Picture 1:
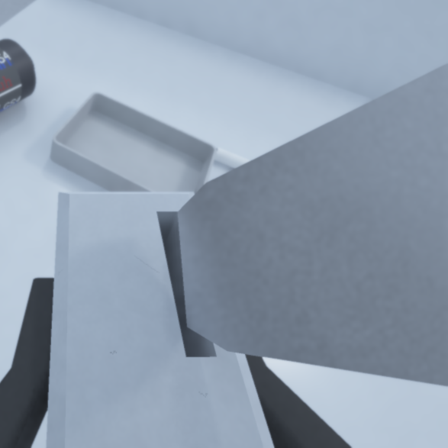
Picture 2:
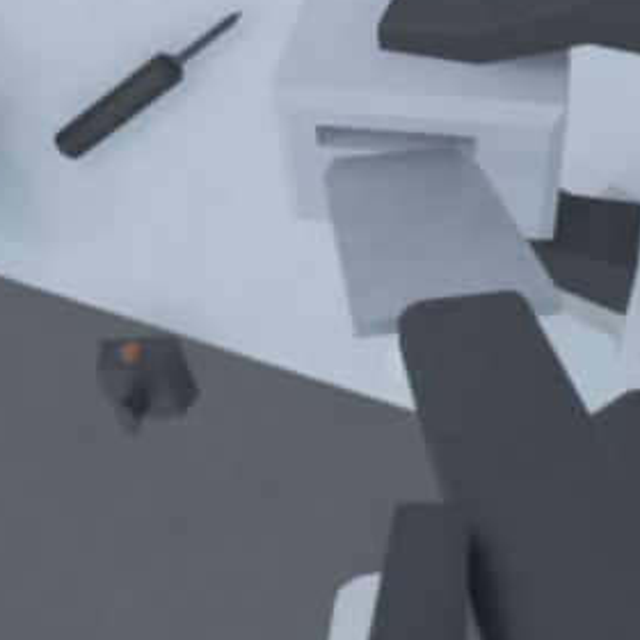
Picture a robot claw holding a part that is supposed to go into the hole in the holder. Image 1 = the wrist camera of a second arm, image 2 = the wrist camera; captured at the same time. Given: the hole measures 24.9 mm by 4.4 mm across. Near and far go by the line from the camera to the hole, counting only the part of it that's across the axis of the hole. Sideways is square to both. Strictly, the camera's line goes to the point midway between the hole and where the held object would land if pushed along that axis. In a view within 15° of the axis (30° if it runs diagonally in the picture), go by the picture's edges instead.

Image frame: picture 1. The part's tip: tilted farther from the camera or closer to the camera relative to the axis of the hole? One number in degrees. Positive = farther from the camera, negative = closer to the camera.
1
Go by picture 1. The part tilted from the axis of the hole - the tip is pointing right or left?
left
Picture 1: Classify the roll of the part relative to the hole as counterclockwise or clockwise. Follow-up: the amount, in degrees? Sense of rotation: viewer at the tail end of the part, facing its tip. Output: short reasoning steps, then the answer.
Across its tip, its midline runs from [180, 212] to [189, 327]
Matched to the hole, that would run from [180, 212] to [190, 327]
So it's rolled about 0°
Final answer: 0 degrees
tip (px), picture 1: [184, 265]
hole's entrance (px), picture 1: [181, 272]
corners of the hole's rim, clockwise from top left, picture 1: [156, 211], [178, 211], [216, 356], [186, 357]
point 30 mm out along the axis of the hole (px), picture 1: [262, 140]
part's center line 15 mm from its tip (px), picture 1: [265, 250]
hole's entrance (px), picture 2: [396, 141]
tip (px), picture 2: [393, 155]
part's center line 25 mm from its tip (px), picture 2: [422, 225]
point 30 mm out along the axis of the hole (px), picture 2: [363, 290]
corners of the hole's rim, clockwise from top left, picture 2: [314, 124], [477, 136], [476, 158], [317, 146]
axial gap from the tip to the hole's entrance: 2.9 mm
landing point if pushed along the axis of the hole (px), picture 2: [396, 143]
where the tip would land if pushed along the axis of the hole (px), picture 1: [180, 272]
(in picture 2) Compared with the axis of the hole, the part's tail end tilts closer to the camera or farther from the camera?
closer
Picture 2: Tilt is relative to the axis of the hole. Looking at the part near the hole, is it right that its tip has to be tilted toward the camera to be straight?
Yes
